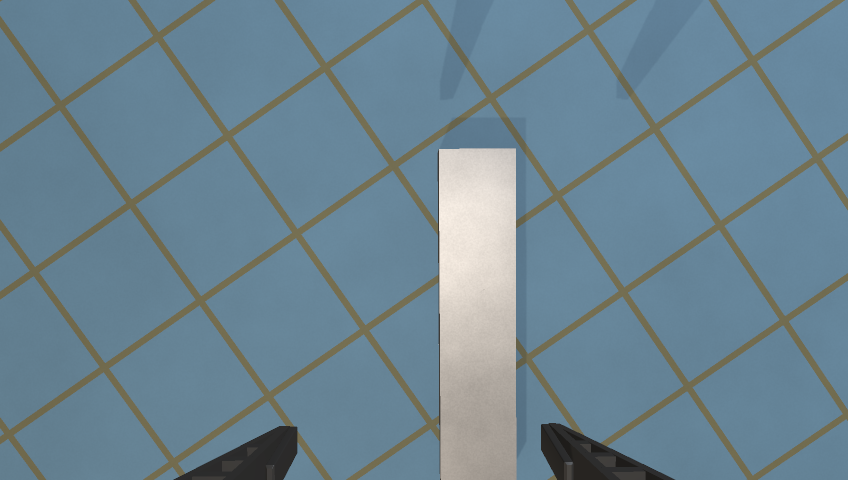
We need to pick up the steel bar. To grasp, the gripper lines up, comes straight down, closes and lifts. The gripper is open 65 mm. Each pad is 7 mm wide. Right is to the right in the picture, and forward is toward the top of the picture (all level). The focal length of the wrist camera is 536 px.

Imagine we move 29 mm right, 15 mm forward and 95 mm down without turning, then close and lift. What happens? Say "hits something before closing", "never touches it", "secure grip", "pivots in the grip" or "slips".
secure grip

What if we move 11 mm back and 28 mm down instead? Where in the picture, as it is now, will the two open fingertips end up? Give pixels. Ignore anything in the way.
[318, 436] and [520, 434]

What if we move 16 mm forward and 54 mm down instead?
[330, 335] and [507, 334]

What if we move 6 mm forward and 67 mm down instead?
[336, 355] and [501, 354]

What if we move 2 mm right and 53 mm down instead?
[335, 380] and [512, 378]
